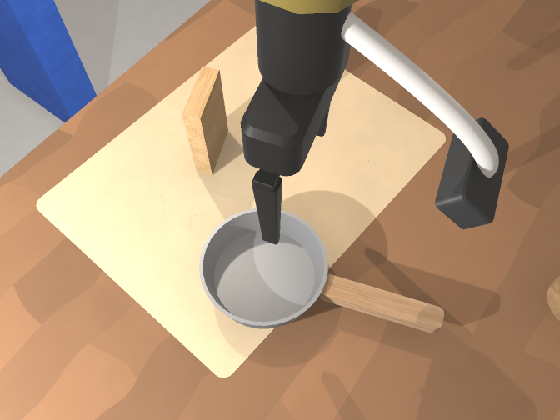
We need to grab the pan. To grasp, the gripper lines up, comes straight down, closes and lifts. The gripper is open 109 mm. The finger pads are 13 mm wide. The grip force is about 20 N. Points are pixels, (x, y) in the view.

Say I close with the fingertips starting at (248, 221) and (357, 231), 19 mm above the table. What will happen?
A finger hits the pan on the way in.
